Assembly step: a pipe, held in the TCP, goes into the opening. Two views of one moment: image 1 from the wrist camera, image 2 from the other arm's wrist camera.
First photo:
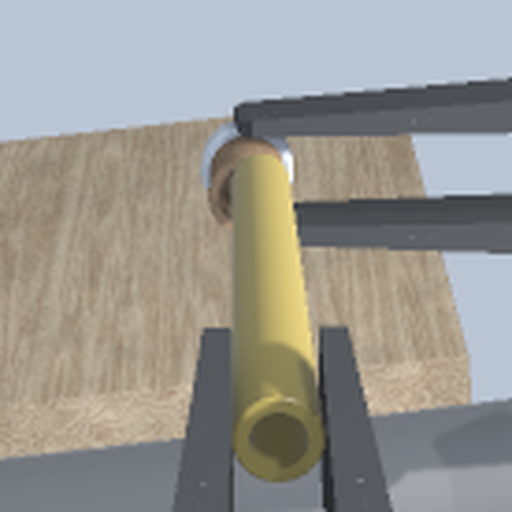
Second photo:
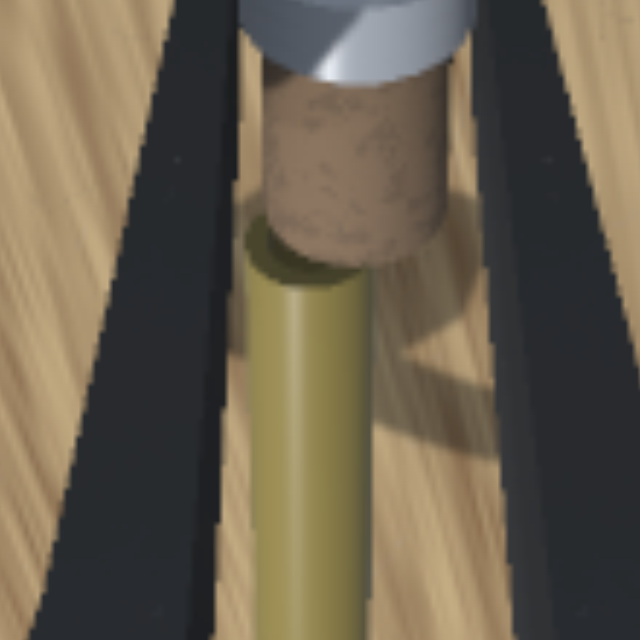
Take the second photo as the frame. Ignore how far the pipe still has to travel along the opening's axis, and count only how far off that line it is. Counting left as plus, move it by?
-3 mm
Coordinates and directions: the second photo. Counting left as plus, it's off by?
3 mm
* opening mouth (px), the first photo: (248, 197)
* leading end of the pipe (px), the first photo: (261, 181)
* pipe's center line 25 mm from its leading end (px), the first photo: (264, 225)
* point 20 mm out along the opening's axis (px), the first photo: (249, 232)
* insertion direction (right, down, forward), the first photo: [-0.01, -0.24, 0.97]
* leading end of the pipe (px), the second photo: (309, 241)
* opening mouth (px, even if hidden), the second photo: (355, 199)
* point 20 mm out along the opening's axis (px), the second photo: (354, 401)
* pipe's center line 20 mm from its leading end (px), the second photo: (311, 441)
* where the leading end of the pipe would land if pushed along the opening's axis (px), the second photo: (309, 219)
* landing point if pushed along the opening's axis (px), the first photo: (260, 178)
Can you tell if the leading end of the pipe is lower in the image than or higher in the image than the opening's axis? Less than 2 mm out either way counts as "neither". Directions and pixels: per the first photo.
higher
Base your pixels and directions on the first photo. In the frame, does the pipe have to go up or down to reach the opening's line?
It has to go down in the frame.
